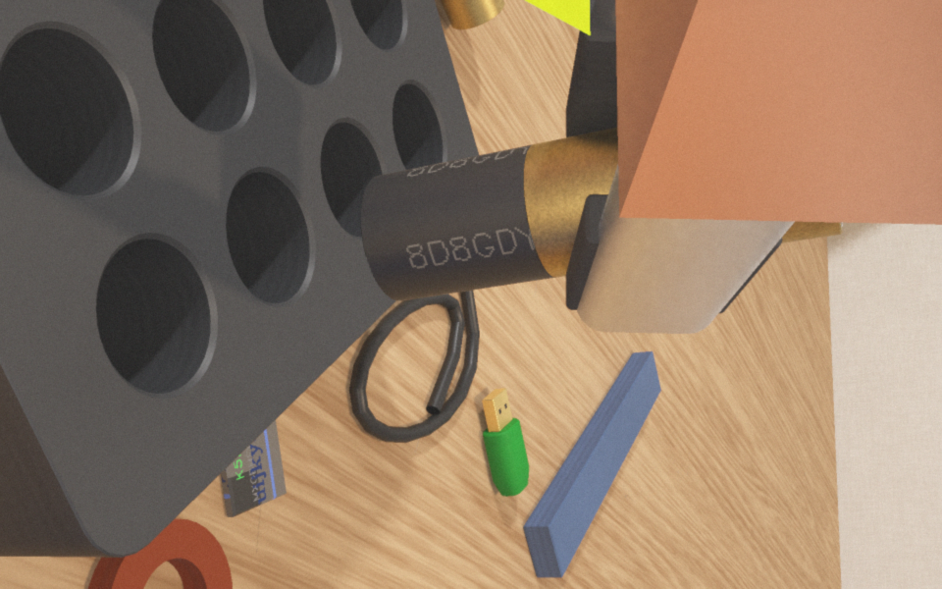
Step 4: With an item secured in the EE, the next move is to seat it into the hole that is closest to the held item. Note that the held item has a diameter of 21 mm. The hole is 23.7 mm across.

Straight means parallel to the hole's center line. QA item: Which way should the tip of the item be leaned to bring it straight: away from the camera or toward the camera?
The tip should be leaned 6° away from the camera.
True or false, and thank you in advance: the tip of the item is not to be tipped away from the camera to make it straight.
False
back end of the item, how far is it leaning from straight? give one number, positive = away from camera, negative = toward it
+6°
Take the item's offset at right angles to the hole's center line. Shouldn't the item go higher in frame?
Yes
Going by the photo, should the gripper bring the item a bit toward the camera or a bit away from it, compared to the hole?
A bit away from the camera, 2.4 mm.
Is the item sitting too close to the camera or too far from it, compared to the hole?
Too close
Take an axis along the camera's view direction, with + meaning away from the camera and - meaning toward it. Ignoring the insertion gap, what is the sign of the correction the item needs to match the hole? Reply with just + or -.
+
